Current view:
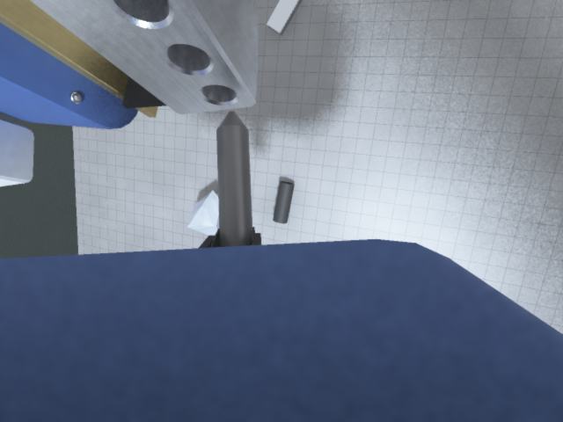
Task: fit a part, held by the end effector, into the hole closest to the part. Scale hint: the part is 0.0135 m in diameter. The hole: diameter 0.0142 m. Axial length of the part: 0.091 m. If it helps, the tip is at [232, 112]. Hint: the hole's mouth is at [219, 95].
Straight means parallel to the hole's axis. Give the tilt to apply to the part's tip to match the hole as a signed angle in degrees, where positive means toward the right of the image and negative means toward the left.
+4°

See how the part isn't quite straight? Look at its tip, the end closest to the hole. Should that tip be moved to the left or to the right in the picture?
Right
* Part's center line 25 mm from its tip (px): [234, 170]
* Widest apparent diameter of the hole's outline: 35 px
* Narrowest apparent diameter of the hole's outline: 17 px
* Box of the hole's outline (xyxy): [201, 86, 236, 104]
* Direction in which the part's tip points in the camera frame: [-0.05, -0.99, 0.09]
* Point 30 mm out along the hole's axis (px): [215, 165]
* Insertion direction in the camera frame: [0.01, -0.99, 0.14]
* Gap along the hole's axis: 6.2 mm
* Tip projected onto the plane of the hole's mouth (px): [232, 99]
